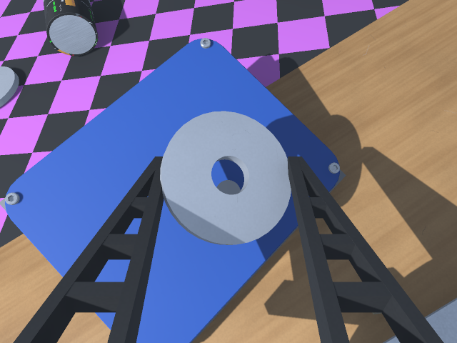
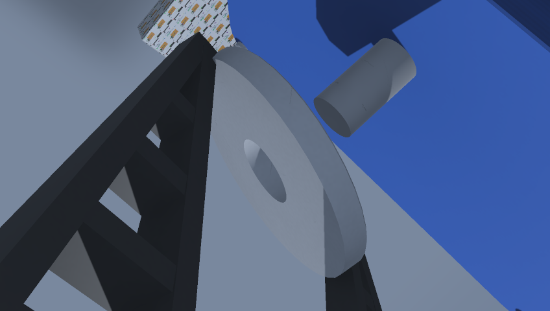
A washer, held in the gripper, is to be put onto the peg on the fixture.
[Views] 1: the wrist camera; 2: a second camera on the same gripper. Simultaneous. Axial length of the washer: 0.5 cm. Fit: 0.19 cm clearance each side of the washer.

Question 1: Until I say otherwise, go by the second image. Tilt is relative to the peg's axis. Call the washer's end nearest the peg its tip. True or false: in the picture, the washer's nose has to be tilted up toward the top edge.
True
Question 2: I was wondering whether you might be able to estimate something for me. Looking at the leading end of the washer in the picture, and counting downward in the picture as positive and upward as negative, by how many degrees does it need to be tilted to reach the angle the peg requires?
-10°
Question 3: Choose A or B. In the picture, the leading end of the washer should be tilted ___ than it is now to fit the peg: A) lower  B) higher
B
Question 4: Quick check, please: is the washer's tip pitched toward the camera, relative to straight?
No
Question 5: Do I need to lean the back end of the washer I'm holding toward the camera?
No.
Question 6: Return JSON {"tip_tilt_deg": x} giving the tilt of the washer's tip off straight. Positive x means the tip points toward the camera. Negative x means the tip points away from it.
{"tip_tilt_deg": -6}
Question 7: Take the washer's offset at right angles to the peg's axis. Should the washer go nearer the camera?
Yes
